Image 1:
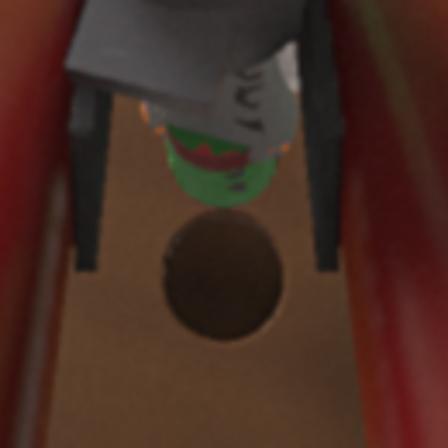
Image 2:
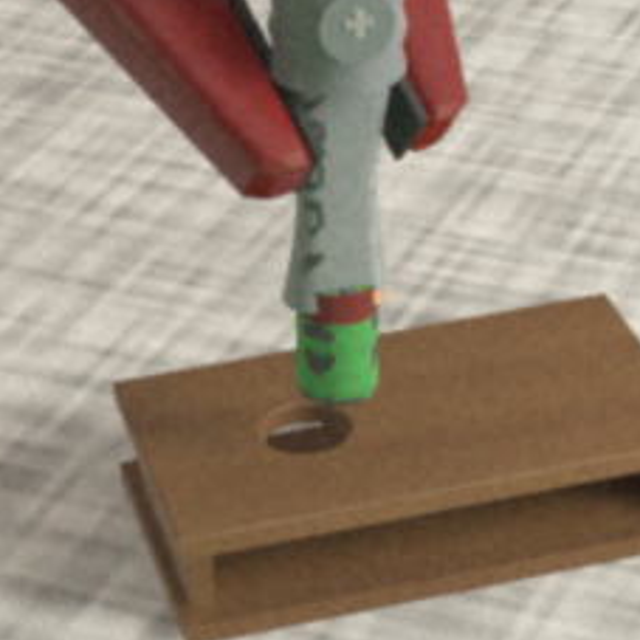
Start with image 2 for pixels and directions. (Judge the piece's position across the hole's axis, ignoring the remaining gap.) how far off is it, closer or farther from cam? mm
closer, 7.8 mm

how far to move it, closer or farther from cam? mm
farther, 7.8 mm

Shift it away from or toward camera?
Away

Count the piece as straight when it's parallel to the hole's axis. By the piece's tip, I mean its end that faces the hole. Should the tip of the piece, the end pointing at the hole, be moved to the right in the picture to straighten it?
Yes

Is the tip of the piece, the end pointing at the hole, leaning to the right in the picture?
No

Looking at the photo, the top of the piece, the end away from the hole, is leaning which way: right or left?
right

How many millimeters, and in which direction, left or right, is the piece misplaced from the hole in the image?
4.6 mm, right
